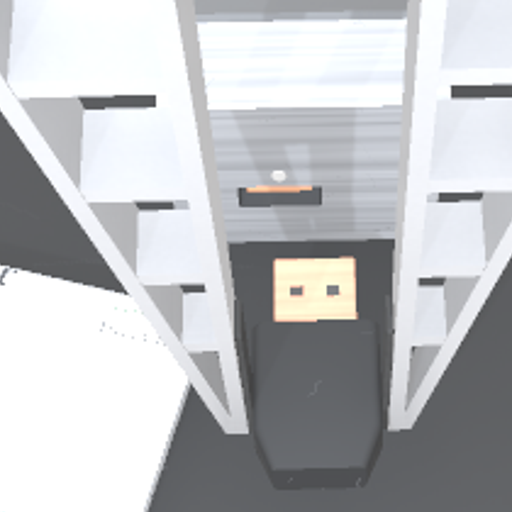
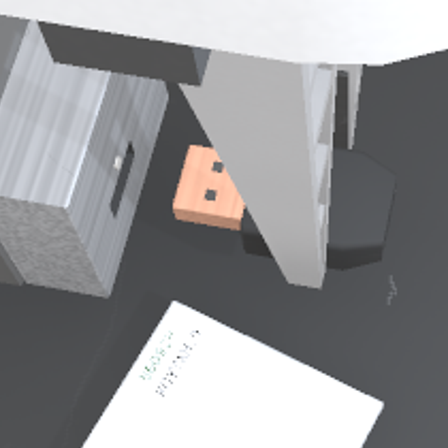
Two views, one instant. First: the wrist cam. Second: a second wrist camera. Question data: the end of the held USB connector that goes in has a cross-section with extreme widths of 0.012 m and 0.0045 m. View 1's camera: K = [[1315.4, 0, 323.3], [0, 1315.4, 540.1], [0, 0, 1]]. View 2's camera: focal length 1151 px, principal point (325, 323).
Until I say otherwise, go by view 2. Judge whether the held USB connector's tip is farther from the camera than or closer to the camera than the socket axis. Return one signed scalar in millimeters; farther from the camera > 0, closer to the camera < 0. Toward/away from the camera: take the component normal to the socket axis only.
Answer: 8

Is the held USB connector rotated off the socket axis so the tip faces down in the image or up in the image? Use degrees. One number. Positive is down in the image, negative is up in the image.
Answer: 0.0

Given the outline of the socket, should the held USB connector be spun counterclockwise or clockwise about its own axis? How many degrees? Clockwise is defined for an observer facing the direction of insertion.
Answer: 0.8° clockwise

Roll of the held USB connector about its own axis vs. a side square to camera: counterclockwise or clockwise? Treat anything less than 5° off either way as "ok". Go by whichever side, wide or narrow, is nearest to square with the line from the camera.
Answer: clockwise
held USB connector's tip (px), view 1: (314, 266)
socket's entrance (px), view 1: (280, 196)
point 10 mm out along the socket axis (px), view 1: (280, 254)
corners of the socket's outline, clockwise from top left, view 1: (237, 187), (321, 185), (321, 205), (239, 207)
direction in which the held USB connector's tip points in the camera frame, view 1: [-0.02, -0.93, 0.36]
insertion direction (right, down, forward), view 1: [-0.02, -0.93, 0.36]
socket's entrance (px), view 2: (122, 179)
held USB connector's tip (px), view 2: (182, 181)
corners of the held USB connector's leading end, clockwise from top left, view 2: (189, 143), (192, 157), (175, 219), (171, 207)
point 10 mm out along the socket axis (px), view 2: (183, 190)
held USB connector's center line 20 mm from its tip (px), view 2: (300, 202)
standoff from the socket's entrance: 8 mm
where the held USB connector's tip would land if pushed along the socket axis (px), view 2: (137, 173)
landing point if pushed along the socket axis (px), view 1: (313, 222)
